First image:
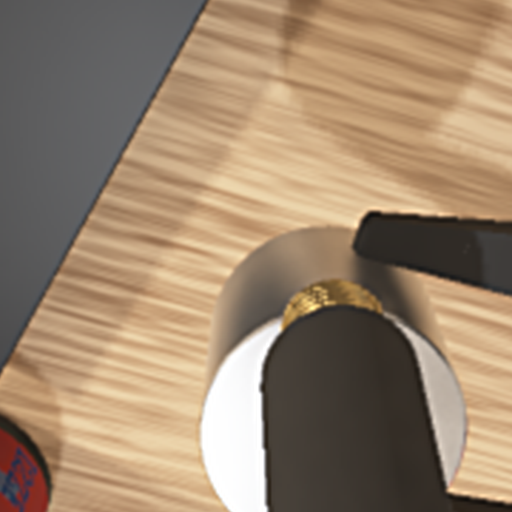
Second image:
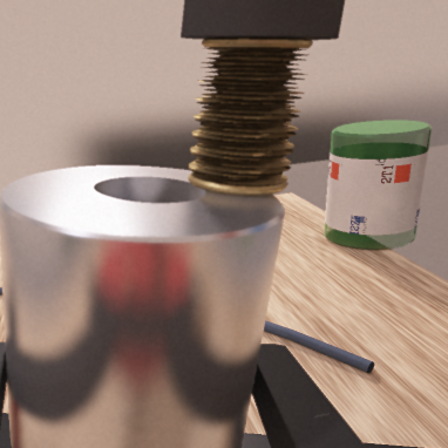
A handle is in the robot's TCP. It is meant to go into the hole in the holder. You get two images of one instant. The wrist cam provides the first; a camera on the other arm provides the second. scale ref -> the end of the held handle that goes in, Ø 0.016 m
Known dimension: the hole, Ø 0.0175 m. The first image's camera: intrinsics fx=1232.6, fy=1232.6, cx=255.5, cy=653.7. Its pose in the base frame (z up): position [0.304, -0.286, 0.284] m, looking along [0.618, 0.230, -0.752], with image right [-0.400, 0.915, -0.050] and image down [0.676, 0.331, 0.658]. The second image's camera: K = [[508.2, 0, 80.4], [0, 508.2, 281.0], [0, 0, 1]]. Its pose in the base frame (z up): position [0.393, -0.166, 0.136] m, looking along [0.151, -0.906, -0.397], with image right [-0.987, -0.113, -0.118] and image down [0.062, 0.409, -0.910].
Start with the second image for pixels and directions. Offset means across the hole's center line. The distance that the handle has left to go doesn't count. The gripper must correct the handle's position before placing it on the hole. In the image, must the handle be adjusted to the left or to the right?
To the left

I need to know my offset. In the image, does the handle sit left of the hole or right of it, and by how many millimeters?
Right of it, 13.4 mm

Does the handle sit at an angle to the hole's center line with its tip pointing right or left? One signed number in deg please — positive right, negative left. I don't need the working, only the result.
0

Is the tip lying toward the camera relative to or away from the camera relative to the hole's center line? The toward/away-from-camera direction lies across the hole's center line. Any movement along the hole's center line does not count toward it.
Away

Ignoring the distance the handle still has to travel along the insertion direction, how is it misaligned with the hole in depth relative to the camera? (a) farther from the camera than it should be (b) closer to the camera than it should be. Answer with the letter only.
a
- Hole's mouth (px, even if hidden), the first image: [321, 422]
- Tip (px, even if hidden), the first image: [332, 329]
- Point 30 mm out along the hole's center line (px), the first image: [330, 511]
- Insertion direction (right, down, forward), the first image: [0.00, -0.56, 0.83]
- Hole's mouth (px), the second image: [148, 188]
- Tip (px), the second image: [235, 184]
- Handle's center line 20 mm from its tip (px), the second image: [254, 48]
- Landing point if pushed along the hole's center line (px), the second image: [235, 185]
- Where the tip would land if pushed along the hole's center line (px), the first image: [332, 329]
